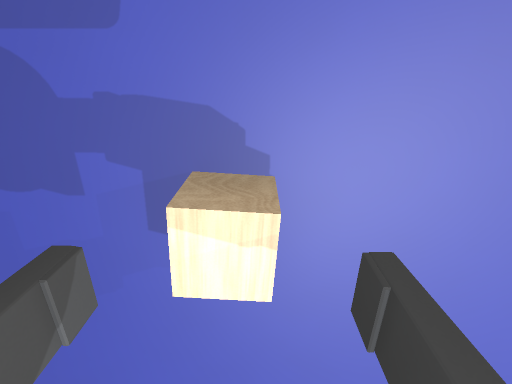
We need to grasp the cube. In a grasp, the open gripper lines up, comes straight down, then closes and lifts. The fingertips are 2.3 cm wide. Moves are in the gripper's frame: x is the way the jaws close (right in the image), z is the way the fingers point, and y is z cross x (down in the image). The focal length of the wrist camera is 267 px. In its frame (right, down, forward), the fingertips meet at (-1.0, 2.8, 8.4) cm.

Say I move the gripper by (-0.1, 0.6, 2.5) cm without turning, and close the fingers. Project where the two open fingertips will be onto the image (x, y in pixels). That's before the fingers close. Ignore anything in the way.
(127, 248) and (330, 252)

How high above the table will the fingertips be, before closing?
3.8 cm

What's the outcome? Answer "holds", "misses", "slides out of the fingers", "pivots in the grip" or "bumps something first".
holds
